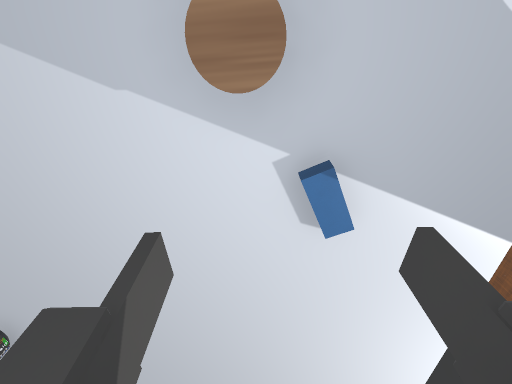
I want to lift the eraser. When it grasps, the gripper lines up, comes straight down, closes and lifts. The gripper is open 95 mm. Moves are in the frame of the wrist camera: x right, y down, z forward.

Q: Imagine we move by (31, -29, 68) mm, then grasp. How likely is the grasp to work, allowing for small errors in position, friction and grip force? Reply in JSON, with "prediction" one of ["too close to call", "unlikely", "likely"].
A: {"prediction": "likely"}

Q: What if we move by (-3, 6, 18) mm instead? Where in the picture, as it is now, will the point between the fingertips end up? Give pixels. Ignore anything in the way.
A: (275, 254)

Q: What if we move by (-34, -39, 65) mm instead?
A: (223, 169)

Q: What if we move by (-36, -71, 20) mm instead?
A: (205, 94)

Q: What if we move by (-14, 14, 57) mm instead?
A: (252, 251)
